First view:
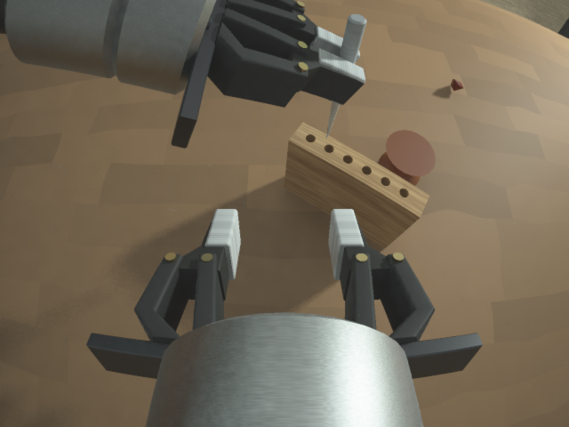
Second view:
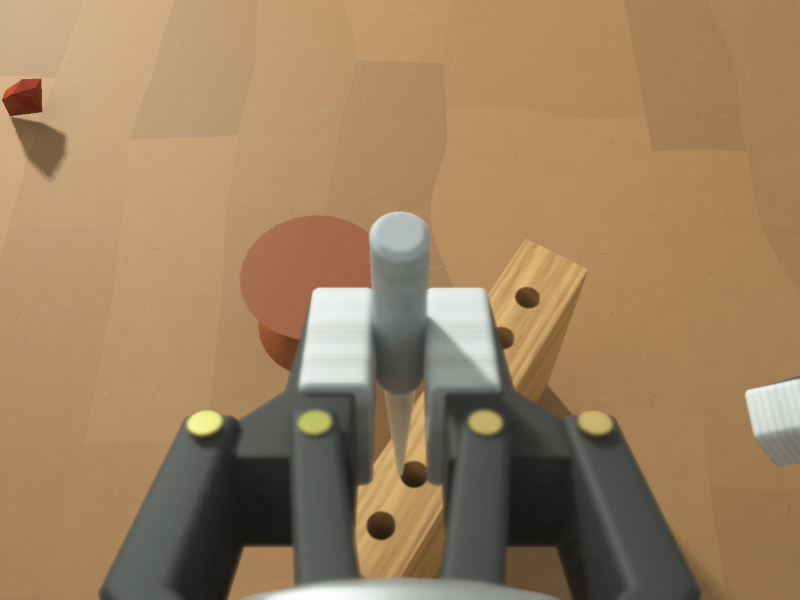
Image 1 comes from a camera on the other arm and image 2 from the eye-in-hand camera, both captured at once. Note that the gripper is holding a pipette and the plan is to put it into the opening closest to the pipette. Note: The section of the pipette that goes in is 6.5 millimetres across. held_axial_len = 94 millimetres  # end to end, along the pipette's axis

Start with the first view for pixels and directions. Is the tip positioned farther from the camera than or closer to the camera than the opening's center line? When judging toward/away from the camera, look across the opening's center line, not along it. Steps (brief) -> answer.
The first view: tip at [326, 137], opening at [329, 148]
The second view: tip at [400, 473], opening at [414, 474]
Let g be the gap along the axis, d the offset away from the first view's camera, and s the offset to the right in the first view
s ≈ -3.6 mm
In the first view it looks 6.8 mm out along the axis: 0.58 g + 0.81 d + 0.01 s = 6.8
In the second view it looks -3.3 mm across the axis (right is positive): -0.98 d + 0.19 s = -3.3
Solving: g = 8.1 mm, d = 2.7 mm
Answer: Farther
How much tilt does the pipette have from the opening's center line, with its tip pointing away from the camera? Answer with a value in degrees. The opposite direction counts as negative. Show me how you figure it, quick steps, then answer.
If it were straight, the pipette would be seen about 37° from end-on
It's seen about 38° from end-on
Its back end leans 38 - 37 = 1° farther from the camera, so its tip points closer to the camera
Answer: -1
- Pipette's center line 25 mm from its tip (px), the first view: [333, 113]
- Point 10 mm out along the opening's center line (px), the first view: [331, 140]
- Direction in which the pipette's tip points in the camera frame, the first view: [-0.05, 0.39, 0.92]
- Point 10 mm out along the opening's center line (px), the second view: [415, 459]
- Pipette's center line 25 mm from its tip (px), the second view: [400, 430]
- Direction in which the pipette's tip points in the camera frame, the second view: [0.00, 0.53, 0.85]
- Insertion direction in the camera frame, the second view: [-0.01, 0.52, 0.85]
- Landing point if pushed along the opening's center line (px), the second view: [399, 485]
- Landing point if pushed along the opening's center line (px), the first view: [324, 144]
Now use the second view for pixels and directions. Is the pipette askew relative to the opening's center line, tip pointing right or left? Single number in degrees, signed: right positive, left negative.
+1
